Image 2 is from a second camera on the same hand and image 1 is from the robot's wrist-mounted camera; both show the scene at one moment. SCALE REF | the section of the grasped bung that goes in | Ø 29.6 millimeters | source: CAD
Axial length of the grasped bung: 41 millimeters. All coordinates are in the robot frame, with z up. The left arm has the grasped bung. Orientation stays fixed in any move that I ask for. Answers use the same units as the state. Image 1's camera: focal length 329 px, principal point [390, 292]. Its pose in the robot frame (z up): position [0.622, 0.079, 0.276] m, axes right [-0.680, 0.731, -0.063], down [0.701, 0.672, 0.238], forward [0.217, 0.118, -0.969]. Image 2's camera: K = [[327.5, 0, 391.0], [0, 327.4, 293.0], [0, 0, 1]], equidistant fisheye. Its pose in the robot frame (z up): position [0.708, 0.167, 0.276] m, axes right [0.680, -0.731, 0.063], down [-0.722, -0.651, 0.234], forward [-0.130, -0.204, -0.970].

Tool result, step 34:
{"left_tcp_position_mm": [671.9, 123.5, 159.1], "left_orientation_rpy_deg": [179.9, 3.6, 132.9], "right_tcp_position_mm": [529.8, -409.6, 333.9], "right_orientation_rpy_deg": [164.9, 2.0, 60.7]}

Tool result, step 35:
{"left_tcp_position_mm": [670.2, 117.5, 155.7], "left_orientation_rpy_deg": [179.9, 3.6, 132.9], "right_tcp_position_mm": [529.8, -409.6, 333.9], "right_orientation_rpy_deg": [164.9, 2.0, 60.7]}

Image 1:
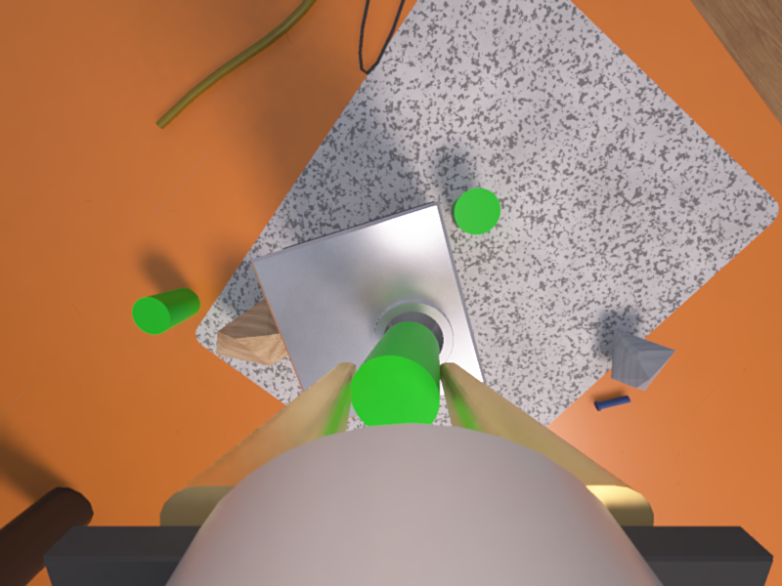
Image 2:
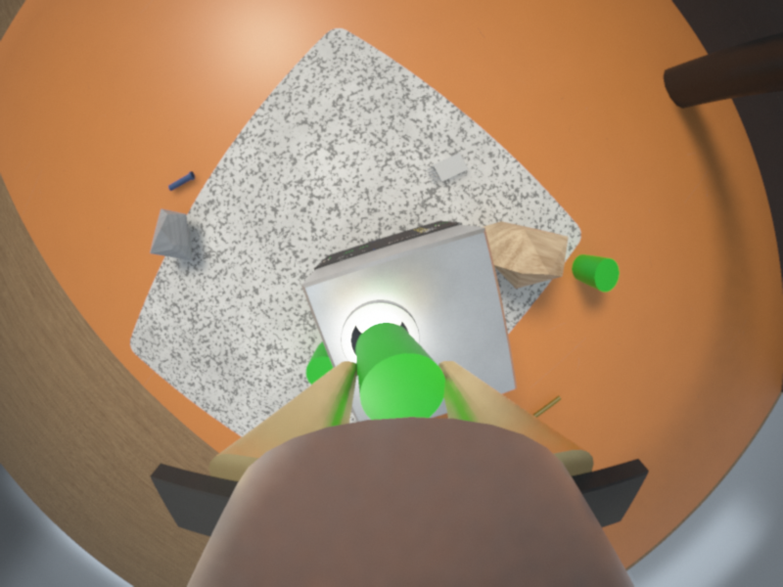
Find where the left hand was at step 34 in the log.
[671.9, 123.5, 159.1]

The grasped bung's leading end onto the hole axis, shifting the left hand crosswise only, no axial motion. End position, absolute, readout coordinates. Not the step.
[669.1, 118.7, 155.7]

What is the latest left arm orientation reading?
[179.9, 3.6, 132.9]
